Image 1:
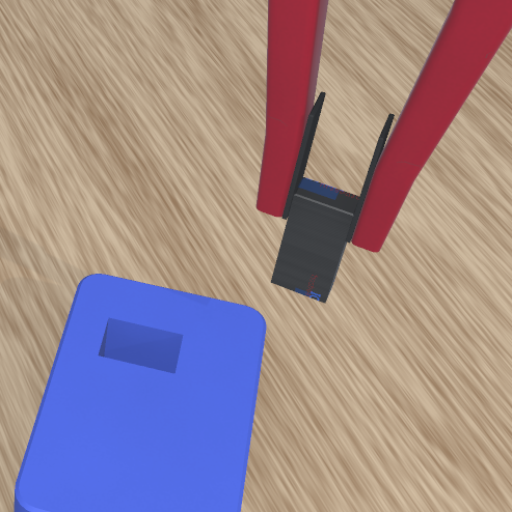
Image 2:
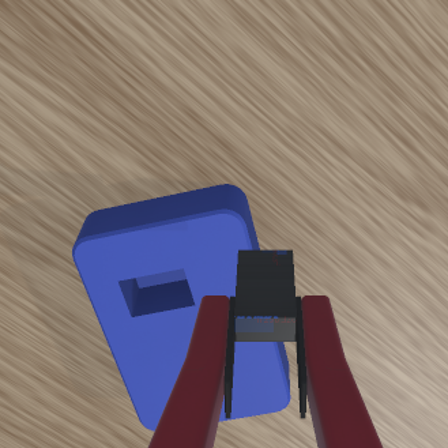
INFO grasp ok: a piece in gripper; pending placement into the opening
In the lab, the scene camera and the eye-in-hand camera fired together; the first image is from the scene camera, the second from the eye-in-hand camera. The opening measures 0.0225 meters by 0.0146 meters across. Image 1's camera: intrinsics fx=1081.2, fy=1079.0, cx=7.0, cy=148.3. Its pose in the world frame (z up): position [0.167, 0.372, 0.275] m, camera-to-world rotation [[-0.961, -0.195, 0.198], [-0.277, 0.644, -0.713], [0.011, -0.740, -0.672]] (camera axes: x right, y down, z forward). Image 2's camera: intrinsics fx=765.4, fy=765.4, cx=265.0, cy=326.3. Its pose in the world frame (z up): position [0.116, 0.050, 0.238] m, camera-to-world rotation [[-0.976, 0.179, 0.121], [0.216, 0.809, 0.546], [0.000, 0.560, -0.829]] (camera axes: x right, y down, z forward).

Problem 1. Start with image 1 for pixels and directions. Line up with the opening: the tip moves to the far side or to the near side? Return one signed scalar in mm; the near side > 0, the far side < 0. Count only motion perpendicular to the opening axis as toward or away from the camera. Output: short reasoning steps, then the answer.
Image 1: tip at (301, 284), opening at (141, 345)
Image 2: tip at (265, 261), opening at (157, 293)
Let g be the gap along the axis, d the offset away from image 1's camera, and s the offset to the right in image 1
s ≈ 40.1 mm
In image 1 it looks 24.5 mm out along the axis: 0.62 g + 0.78 d - 0.08 s = 24.5
In image 2 it looks -16.2 mm out along the axis: 0.54 g - 0.76 d - 0.37 s = -16.2
Solving: g = 22.4 mm, d = 17.7 mm
So: +17.7
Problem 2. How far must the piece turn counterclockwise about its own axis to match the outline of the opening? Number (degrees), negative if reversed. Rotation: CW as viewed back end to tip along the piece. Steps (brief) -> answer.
Across its tip, its midline runs from (274, 274) to (329, 294)
Matched to the opening, that would run from (273, 278) to (330, 290)
So it's rolled about 12° clockwise
So: +12
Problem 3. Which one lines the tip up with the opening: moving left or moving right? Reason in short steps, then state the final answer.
Tip at (301, 284), opening at (141, 345)
Gap along the axis ≈ 22.4 mm
Pushed straight in, it lands at (286, 333)
Its miss has a component of 139.9 px right
Scale that way ≈ 3.49 px/mm
Offset = 139.9 / 3.49 = 40.1 mm
So: Left
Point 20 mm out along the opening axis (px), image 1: (147, 301)
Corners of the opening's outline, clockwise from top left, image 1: (108, 317), (183, 334), (175, 373), (98, 355)
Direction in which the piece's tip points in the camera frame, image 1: [-0.01, 0.74, 0.67]
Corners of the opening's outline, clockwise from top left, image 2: (117, 281), (183, 268), (195, 305), (131, 317)
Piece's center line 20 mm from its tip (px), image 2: (265, 297)
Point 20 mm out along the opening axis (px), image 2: (149, 327)
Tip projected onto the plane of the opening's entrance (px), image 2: (265, 226)
